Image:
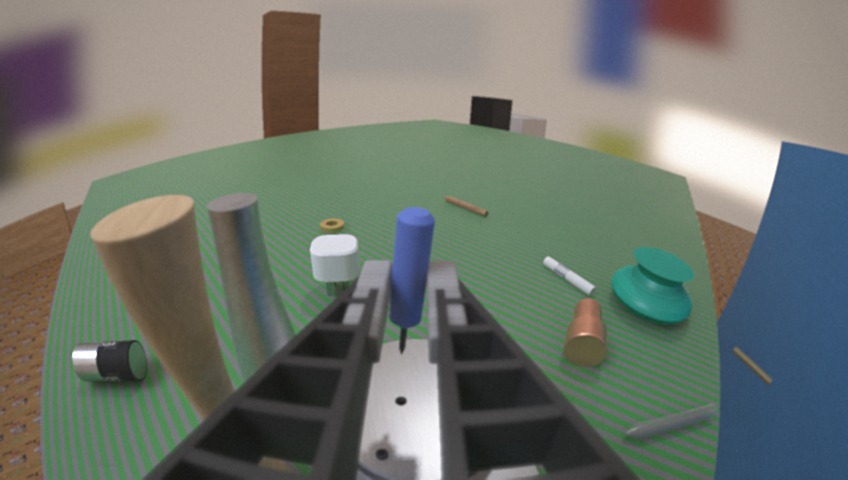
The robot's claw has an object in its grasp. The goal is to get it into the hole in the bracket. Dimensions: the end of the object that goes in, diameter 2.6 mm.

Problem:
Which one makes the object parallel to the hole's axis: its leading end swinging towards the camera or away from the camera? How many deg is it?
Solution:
0°
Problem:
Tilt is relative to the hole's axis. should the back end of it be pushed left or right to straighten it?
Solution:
left
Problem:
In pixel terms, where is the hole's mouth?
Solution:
(401, 401)
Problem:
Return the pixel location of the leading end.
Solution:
(401, 354)
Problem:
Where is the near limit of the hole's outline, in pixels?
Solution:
(401, 405)
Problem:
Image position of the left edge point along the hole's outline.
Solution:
(394, 400)
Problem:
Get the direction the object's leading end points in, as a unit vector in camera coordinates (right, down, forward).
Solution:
[-0.11, 0.90, 0.43]
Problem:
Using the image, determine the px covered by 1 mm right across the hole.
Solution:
2.2
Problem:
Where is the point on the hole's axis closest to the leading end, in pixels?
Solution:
(401, 352)
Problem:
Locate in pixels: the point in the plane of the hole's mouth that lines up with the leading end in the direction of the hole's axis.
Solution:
(400, 403)
